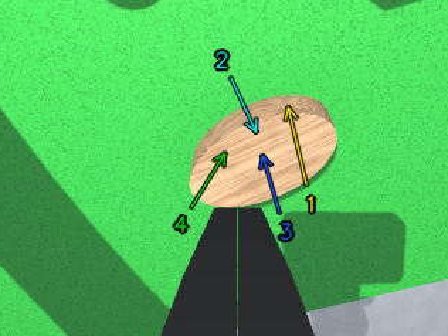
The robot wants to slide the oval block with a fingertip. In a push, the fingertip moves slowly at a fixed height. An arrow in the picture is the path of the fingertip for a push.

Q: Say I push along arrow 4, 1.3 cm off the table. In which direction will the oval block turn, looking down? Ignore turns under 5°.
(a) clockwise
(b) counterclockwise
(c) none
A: a
